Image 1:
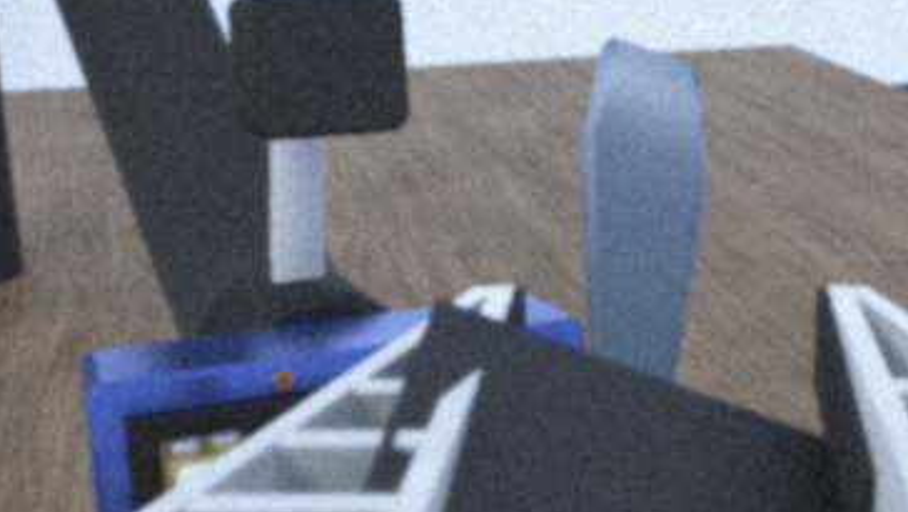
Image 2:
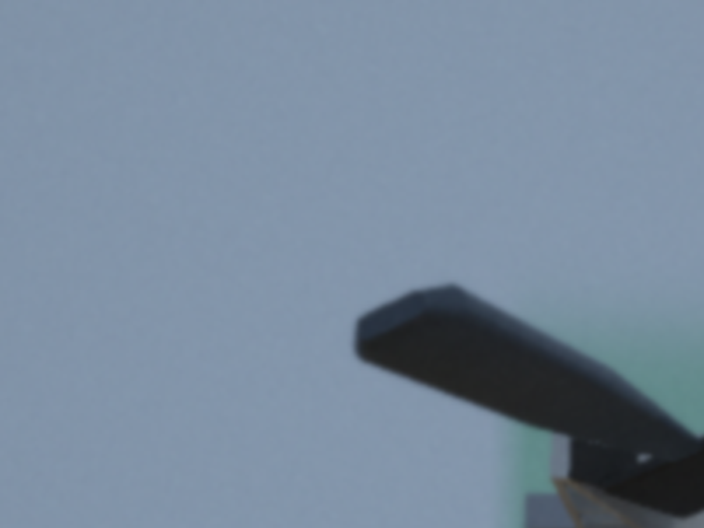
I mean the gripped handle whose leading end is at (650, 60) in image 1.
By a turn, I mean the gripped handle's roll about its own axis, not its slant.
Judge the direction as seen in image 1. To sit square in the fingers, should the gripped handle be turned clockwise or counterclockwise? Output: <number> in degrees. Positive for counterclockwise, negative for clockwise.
22
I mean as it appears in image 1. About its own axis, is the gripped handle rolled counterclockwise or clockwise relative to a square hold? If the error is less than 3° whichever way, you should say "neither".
Clockwise
